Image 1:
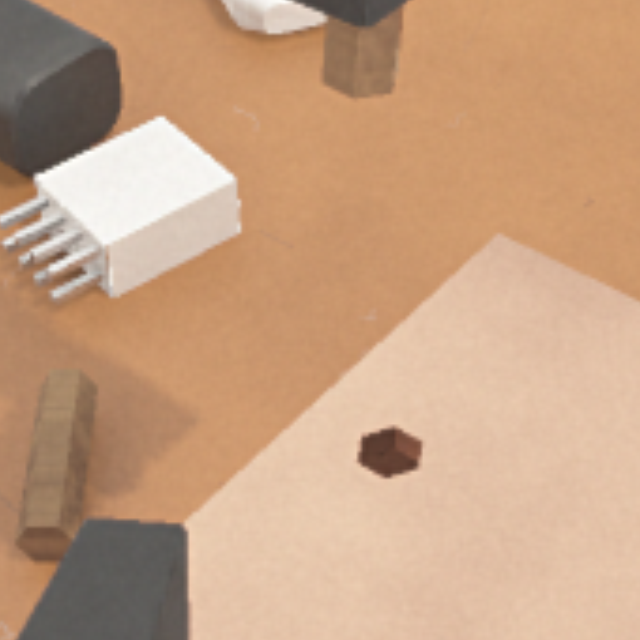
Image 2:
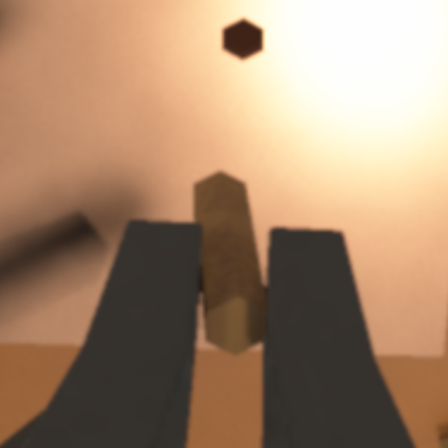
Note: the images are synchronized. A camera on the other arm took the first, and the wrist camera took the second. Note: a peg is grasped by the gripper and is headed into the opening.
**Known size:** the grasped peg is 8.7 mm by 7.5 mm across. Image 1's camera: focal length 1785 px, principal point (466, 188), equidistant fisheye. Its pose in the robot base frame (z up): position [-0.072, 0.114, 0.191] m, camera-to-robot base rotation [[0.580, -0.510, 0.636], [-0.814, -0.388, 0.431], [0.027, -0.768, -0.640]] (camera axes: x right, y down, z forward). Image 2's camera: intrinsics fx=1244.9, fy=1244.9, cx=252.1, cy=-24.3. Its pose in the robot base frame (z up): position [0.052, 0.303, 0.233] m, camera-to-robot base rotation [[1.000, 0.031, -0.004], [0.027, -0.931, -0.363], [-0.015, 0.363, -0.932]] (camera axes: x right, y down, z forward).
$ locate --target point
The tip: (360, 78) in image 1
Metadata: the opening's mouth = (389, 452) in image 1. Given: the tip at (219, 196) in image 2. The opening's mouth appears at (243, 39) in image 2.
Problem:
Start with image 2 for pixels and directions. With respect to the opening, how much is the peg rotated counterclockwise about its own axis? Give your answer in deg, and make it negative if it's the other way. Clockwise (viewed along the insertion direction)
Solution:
-1
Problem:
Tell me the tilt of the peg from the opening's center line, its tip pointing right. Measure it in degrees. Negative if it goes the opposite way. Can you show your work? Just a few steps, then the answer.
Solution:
Tip at (219, 196)
20 mm back along its center line: (230, 279)
If it were straight, that would be at (213, 278)
The difference has a component of 17.5 px right
At about 7.81 px/mm, that's 17.5 / 7.81 = 2.2 mm
Its tail end leans asin(2.2 / 20) = 6° that way, so its tip points left
So: -6
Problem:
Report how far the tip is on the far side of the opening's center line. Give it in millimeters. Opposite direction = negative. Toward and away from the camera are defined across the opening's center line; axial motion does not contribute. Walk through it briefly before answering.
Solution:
Image 2: tip at (219, 196), opening at (243, 39)
Image 1: tip at (360, 78), opening at (389, 452)
Let g be the gap along the axis, d the offset away from image 2's camera, and s the offset to the right in image 2
s ≈ -2.3 mm
In image 2 it looks 22.5 mm out along the axis: 0.41 g + 0.91 d + 0.01 s = 22.5
In image 1 it looks 39.4 mm out along the axis: 0.67 g - 0.47 d + 0.58 s = 39.4
Solving: g = 59.4 mm, d = -2.0 mm
So: -2.0
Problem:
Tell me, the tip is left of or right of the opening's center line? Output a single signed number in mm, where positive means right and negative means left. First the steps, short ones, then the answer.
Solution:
Tip at (219, 196), opening at (243, 39)
Gap along the axis ≈ 59.6 mm
Pushed straight in, it lands at (231, 28)
Its miss has a component of 12.1 px left
Scale that way ≈ 5.32 px/mm
Offset = 12.1 / 5.32 = 2.3 mm
So: -2.3
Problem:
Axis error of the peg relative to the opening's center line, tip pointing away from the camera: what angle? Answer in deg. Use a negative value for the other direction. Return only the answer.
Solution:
0
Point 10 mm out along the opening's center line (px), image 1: (389, 398)
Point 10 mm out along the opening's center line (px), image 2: (242, 62)
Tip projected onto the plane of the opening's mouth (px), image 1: (365, 454)
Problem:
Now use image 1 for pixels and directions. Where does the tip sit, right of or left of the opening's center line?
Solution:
Left
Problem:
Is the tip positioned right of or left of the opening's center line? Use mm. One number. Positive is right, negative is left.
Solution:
-3.1
